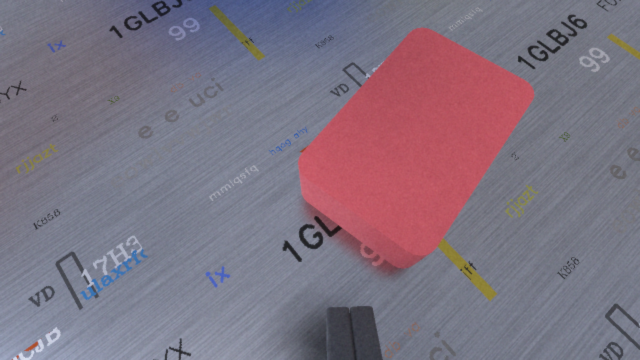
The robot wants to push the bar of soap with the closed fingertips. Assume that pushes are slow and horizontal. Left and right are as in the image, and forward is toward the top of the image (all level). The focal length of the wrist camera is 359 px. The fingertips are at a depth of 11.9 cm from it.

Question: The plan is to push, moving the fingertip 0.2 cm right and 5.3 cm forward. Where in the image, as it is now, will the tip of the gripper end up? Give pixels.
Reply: (350, 179)

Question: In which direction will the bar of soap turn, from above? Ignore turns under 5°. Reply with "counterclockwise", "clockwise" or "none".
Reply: clockwise

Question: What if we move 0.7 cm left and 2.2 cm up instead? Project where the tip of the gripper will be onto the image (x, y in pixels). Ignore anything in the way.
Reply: (328, 329)
